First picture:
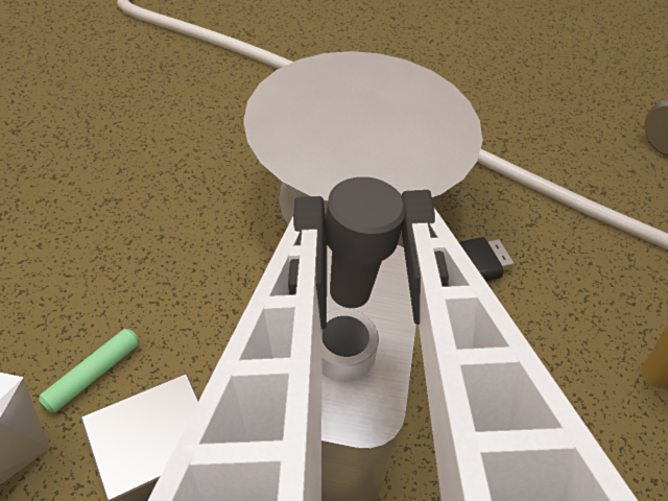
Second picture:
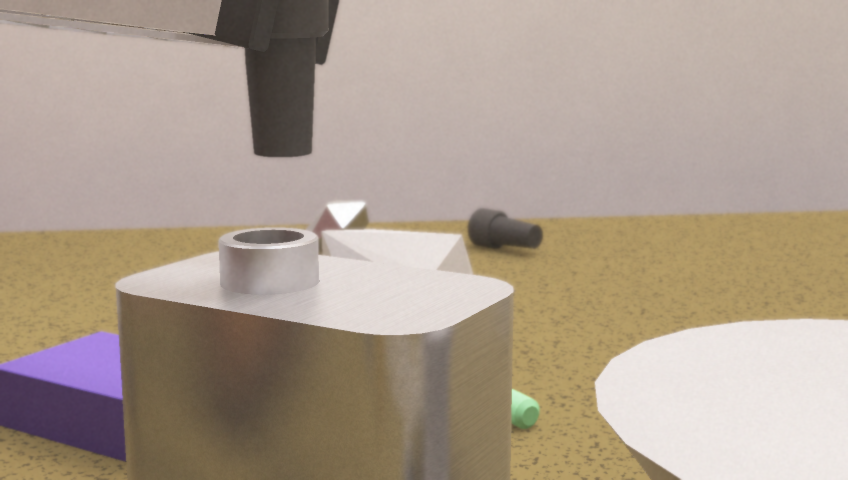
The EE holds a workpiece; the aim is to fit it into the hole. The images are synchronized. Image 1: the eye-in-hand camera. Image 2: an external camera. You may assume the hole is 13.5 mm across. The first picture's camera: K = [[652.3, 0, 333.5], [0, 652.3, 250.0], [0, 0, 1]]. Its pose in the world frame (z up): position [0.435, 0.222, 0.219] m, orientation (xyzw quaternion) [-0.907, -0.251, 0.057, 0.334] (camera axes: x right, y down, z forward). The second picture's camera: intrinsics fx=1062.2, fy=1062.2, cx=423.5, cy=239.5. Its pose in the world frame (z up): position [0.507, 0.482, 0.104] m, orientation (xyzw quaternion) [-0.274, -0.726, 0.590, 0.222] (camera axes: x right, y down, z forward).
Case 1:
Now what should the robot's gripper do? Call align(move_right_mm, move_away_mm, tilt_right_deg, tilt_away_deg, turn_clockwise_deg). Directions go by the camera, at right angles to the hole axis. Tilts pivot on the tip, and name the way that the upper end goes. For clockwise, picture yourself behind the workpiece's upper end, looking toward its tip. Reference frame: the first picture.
align(0.5, -3.5, -2, -1, 0)
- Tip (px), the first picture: [350, 291]
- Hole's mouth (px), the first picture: [345, 335]
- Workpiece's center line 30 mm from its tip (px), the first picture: [365, 213]
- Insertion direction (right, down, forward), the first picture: [-0.06, 0.63, 0.77]
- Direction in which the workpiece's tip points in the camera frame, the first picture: [-0.10, 0.64, 0.76]
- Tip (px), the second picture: [283, 152]
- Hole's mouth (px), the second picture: [268, 236]
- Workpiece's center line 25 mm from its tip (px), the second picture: [279, 16]
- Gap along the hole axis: 16 mm
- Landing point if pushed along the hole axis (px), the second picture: [285, 237]
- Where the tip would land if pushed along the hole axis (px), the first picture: [345, 325]
